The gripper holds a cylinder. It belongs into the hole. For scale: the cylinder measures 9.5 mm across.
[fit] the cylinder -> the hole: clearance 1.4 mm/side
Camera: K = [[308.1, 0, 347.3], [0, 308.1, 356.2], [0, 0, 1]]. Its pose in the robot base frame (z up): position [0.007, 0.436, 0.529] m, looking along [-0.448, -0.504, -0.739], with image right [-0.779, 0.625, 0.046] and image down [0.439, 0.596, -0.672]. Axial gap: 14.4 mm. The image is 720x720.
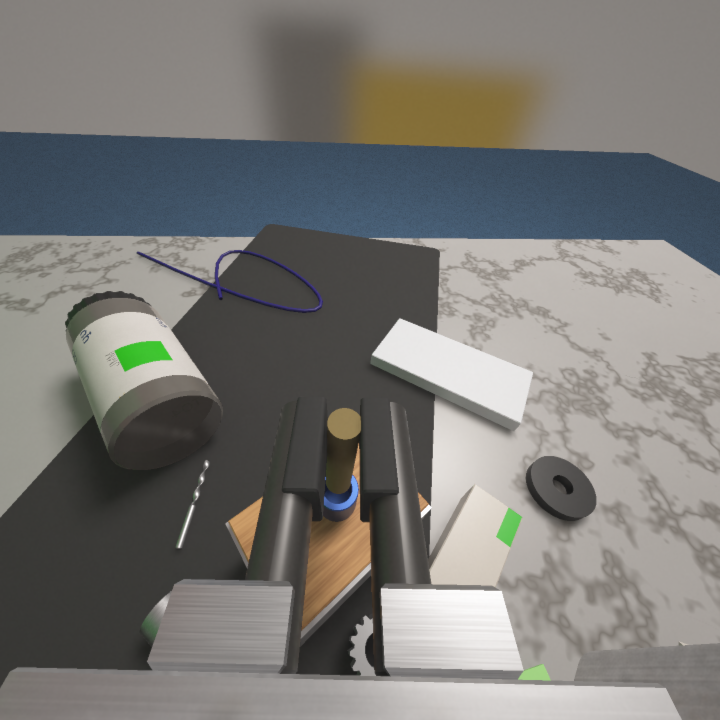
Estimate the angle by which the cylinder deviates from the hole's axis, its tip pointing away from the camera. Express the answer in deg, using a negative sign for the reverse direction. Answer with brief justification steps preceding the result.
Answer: If it were straight, the cylinder would be seen about 20° from end-on
It's seen about 19° from end-on
Its top leans 20 - 19 = 1° nearer to the camera, so its tip points further from the camera
=> 1

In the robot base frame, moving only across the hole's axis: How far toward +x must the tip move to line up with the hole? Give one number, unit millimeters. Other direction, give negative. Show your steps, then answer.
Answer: Move to the right ≈ -0.1 mm, along [-0.75, 0.66, 0.00]
Move further from the camera ≈ 2.3 mm, along [-0.66, -0.75, 0.00]
x: -0.1 × -0.75 + 2.3 × -0.66 = -1.4 mm
=> -1.4

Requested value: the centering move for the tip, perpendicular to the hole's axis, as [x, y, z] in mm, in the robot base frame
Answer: [-1.4, -1.8, 0.0]

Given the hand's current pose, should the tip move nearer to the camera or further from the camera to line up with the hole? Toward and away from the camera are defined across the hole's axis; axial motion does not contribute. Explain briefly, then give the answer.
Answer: Tip at [338, 480], hole at [337, 488]
Gap along the axis ≈ 14.4 mm
Pushed straight in, it lands at [337, 494]
Its miss has a component of 5.6 px nearer to the camera
Scale that way ≈ 2.5 px/mm
Offset = 5.6 / 2.5 = 2.2 mm
=> Further

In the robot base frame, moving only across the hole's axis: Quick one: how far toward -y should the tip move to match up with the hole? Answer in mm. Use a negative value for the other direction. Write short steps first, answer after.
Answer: Move to the right ≈ -0.1 mm, along [-0.75, 0.66, 0.00]
Move further from the camera ≈ 2.3 mm, along [-0.66, -0.75, 0.00]
y: -0.1 × 0.66 + 2.3 × -0.75 = -1.8 mm
=> 1.8

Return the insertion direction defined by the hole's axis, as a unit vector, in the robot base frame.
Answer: [0.00, 0.00, -1.00]

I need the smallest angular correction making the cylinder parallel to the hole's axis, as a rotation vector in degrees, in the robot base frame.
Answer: [1, 0, 0]

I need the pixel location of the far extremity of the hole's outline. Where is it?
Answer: [338, 473]

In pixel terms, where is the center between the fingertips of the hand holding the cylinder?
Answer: [343, 416]

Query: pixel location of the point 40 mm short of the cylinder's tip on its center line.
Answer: [344, 429]

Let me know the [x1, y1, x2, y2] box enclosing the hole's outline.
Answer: [322, 473, 352, 504]

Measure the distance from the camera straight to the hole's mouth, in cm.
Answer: 13.9 cm

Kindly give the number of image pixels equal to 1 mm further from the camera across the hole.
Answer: 2.5

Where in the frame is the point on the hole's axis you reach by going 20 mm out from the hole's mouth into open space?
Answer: [338, 469]

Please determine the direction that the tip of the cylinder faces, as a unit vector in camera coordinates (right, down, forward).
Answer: [-0.06, 0.66, 0.75]

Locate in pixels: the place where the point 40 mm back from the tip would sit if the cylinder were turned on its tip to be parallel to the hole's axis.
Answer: [341, 427]

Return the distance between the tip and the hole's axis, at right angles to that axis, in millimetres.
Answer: 2.3 mm
